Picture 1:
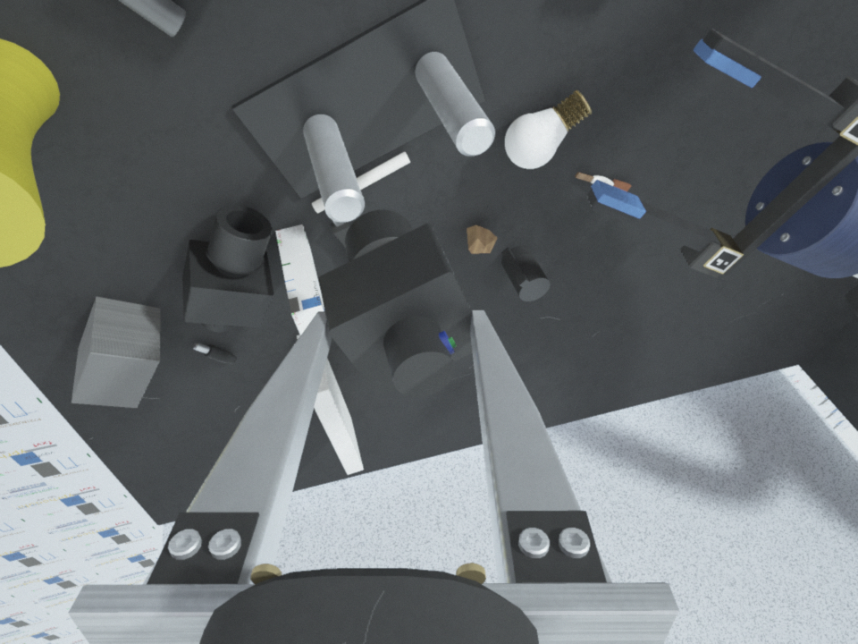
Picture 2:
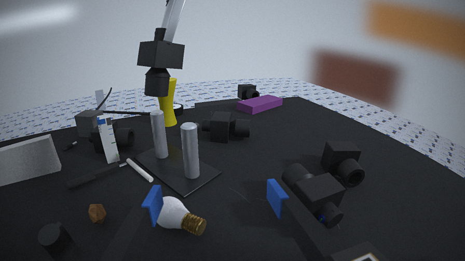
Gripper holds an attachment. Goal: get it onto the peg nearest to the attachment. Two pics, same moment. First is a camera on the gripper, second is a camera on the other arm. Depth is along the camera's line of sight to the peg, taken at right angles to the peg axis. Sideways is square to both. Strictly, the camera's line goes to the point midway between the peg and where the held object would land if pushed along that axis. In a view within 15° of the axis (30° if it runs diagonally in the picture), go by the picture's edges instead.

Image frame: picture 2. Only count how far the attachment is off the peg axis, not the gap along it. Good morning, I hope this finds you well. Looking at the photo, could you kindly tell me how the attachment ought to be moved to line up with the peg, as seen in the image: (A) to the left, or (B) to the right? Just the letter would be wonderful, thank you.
A
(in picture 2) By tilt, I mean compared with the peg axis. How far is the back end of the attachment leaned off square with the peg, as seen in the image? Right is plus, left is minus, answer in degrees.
9°
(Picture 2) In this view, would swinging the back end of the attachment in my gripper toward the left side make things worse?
No
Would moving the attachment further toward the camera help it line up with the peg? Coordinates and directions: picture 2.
No
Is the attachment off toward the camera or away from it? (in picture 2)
toward
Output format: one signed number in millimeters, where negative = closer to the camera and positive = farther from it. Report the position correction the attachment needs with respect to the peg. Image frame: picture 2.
10
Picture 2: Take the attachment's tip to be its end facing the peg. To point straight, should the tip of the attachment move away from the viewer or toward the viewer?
away
